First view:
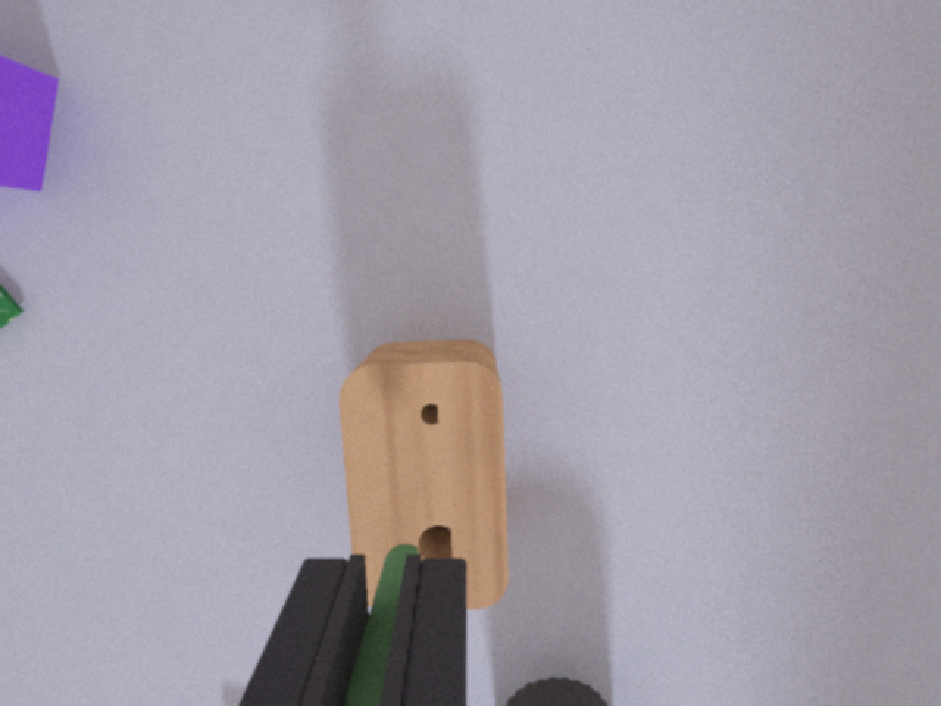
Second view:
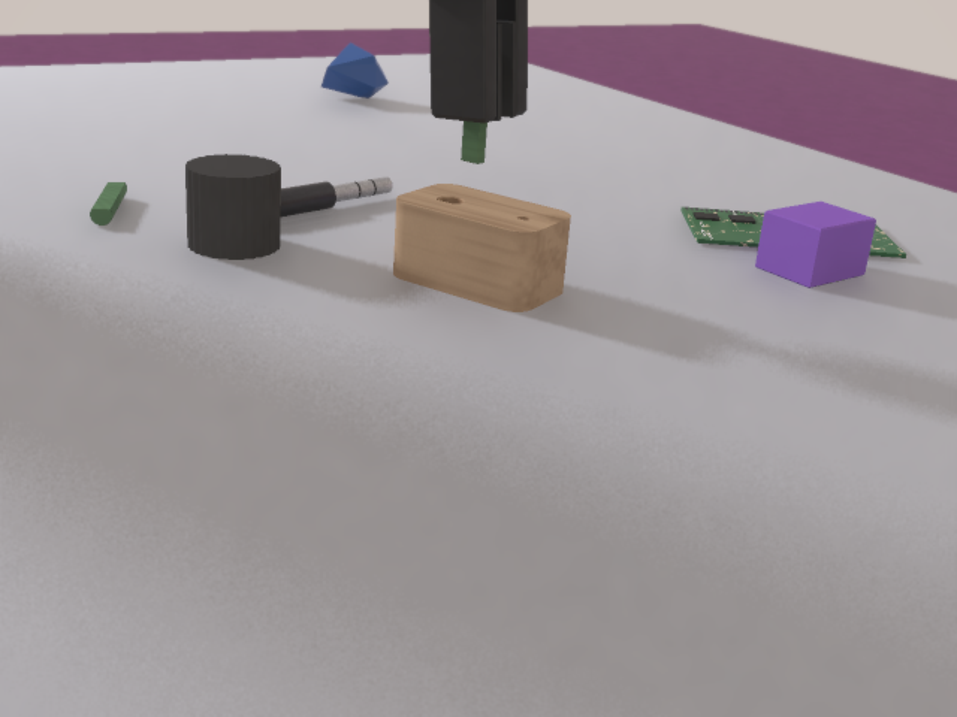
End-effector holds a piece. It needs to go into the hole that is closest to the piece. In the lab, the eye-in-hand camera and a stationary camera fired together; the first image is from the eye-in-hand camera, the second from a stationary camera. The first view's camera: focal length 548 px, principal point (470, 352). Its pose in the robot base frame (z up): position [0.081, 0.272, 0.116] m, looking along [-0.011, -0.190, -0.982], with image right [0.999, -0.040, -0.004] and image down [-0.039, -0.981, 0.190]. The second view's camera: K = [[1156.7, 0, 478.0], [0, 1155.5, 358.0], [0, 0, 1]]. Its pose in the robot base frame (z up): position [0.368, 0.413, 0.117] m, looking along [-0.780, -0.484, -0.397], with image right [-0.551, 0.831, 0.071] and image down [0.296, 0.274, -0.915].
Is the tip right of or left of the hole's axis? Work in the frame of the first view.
left
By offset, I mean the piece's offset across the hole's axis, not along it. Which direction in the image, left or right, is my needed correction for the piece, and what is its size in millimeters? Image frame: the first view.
Right, 5.5 mm
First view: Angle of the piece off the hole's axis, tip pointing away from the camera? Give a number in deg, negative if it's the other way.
0
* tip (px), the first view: (406, 562)
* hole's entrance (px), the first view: (438, 545)
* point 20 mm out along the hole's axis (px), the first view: (431, 610)
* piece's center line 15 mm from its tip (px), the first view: (393, 620)
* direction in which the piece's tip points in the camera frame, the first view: [0.00, -0.19, 0.98]
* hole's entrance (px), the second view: (450, 200)
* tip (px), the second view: (472, 161)
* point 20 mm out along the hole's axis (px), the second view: (454, 137)
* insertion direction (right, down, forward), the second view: [-0.07, 0.92, 0.40]
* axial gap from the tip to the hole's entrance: 12.6 mm
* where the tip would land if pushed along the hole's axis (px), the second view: (469, 200)
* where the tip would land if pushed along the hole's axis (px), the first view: (413, 526)
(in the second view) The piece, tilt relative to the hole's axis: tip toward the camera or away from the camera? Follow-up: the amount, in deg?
0°
